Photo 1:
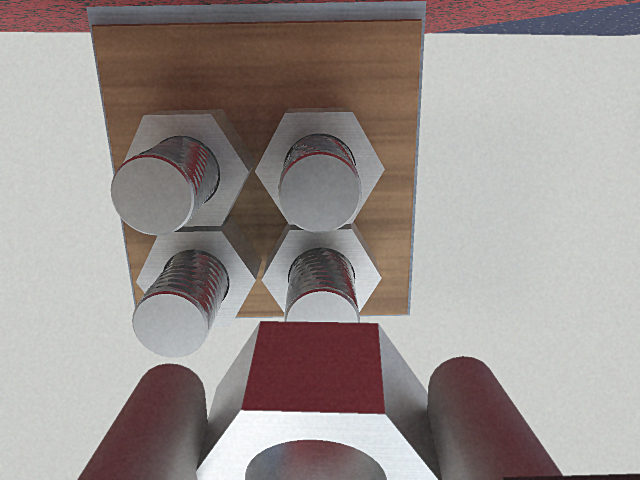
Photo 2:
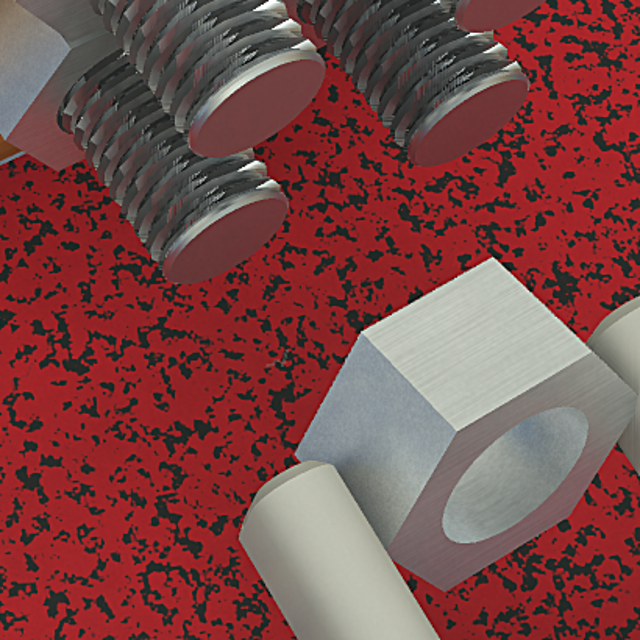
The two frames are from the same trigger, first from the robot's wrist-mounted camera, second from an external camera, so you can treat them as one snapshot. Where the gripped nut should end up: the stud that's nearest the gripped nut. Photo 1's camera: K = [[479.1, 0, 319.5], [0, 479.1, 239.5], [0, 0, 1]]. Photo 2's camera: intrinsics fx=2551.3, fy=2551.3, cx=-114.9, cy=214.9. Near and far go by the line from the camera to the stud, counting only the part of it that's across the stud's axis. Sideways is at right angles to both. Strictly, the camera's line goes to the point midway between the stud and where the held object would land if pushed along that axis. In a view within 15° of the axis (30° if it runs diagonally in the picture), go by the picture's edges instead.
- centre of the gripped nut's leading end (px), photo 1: [321, 388]
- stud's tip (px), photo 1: [322, 323]
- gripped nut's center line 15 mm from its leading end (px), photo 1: [317, 454]
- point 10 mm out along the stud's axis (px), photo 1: [322, 341]
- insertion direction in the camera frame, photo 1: [0.00, -0.33, 0.94]
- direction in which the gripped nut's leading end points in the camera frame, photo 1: [0.05, -0.55, 0.84]
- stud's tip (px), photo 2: [260, 109]
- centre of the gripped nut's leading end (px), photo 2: [421, 378]
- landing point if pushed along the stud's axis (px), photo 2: [254, 141]
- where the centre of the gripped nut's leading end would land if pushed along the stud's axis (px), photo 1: [320, 296]
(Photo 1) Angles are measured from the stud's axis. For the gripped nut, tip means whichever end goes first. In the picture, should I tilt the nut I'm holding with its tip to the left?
Yes
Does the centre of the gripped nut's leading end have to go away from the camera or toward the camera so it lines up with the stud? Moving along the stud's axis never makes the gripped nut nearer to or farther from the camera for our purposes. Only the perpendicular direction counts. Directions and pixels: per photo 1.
away
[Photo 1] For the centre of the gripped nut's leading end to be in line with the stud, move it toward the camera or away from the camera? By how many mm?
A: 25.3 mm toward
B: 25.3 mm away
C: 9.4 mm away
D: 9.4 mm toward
C
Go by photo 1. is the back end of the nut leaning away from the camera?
yes
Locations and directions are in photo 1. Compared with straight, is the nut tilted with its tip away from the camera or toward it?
It's tilted with its tip toward the camera.
